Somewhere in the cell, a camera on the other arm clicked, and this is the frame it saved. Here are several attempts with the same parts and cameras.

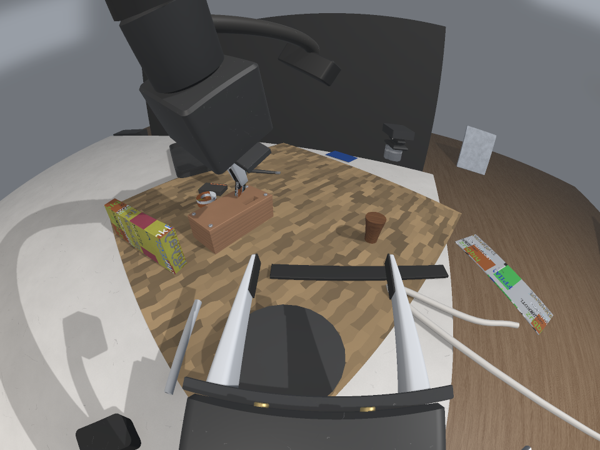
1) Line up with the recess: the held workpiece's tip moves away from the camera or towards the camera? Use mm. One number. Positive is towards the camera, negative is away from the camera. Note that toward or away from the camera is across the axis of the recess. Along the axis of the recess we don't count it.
13.8
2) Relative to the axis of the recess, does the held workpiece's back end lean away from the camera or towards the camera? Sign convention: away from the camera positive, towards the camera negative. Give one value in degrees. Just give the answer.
-12
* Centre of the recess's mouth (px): (250, 200)
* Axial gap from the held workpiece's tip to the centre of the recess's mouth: 3.5 mm

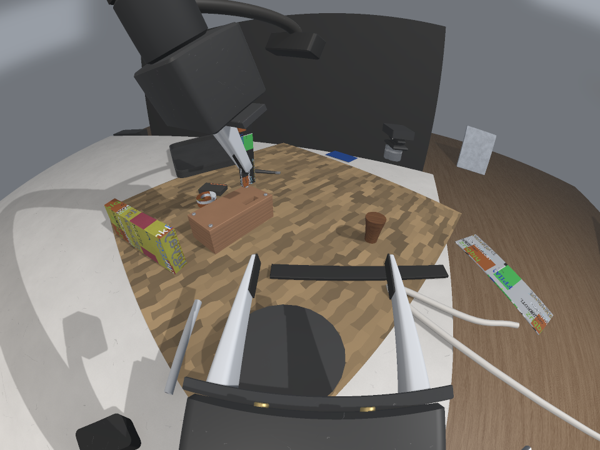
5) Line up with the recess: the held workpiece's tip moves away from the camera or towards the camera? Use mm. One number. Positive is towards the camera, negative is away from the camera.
0.0
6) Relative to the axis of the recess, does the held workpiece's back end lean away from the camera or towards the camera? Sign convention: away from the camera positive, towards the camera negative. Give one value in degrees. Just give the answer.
0
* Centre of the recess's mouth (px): (250, 200)
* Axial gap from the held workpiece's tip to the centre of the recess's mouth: 19.7 mm
